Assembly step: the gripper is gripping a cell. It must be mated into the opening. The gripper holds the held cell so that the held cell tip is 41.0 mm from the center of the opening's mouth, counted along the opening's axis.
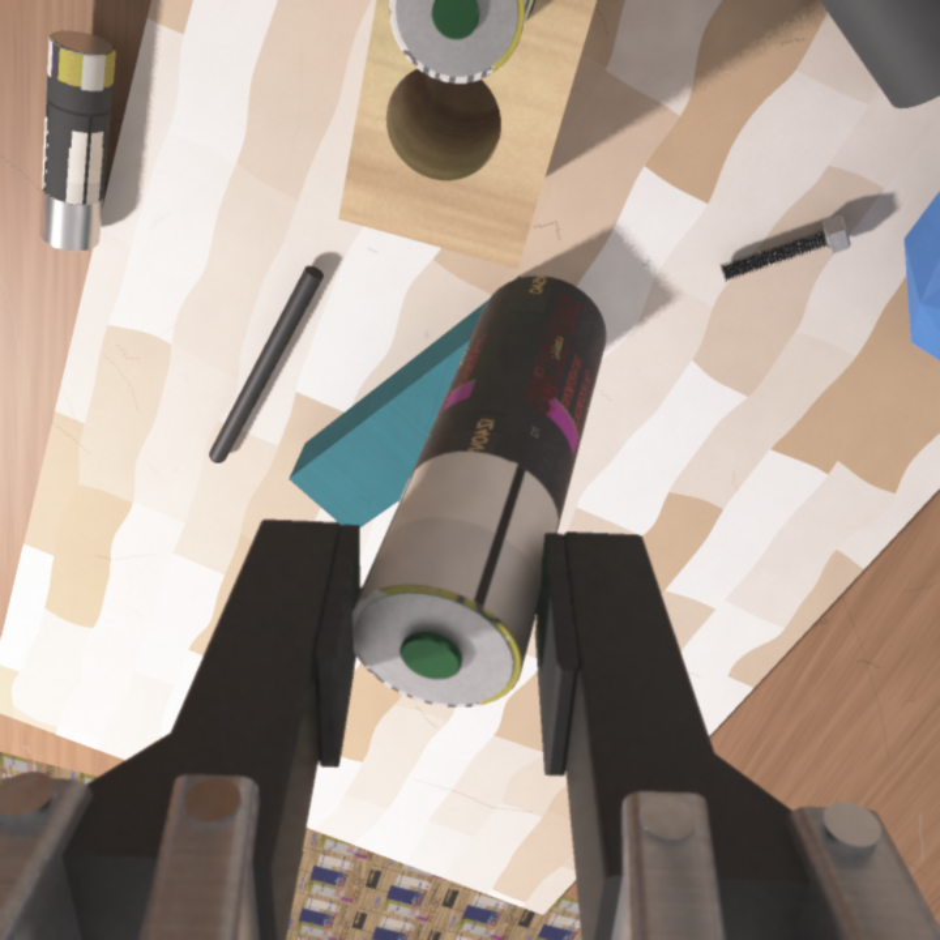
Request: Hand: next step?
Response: Tilt the cell's back end 5.3 degrees to the right and 6.3 degrees toward the viewer, pivoting on its tip. Shift the cell 26.6 mm to the left and 14.8 mm toward the viewer. Then guide it straight in.
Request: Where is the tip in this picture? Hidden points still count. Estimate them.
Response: [543, 331]
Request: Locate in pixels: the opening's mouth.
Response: [443, 123]
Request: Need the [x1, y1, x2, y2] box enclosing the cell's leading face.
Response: [482, 274, 606, 383]
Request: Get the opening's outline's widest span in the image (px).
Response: 120
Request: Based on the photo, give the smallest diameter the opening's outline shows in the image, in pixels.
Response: 113
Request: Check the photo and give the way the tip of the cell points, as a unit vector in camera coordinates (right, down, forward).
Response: [0.23, -0.63, 0.74]
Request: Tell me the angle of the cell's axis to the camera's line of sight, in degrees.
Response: 33.5
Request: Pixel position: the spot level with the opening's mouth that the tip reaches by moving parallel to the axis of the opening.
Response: [556, 234]
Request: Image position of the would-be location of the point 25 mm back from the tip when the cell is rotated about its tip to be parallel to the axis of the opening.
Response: [532, 410]
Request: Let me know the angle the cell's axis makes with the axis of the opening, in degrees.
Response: 8.3
